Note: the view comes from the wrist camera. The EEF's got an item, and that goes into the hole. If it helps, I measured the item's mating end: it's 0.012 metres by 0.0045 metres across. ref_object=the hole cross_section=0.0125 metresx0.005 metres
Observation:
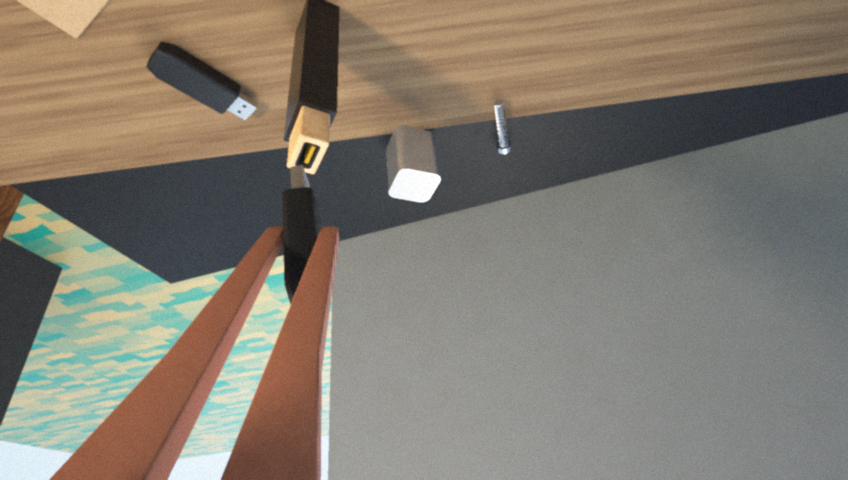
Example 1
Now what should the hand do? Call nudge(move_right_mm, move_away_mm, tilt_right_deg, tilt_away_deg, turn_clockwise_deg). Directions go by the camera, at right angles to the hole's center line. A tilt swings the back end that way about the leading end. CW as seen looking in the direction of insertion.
nudge(2.1, -0.3, -6, -3, 28)

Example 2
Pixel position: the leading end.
(300, 175)

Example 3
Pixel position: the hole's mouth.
(307, 155)

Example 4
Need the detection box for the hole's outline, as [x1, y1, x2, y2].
[296, 143, 319, 168]

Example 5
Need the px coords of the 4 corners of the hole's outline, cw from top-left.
(305, 143), (319, 146), (309, 168), (296, 164)

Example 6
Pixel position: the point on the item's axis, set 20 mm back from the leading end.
(302, 221)

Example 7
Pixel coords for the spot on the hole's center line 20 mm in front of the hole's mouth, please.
(304, 196)

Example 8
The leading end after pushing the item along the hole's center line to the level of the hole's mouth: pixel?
(301, 155)
